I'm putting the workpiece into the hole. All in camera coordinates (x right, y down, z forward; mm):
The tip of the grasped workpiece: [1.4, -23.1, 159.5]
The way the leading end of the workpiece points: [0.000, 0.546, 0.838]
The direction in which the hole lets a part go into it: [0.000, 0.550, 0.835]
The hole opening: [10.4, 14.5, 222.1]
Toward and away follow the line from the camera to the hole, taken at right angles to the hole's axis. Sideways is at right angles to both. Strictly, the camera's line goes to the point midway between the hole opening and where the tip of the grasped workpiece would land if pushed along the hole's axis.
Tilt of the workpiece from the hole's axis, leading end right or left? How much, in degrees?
0.0°
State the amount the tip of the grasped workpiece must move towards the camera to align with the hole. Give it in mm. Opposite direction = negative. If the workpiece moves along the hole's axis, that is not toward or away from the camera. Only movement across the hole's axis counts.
-3.4
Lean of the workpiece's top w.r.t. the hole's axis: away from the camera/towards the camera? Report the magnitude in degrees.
towards, 0.2°
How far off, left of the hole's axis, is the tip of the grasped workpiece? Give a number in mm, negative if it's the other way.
8.8
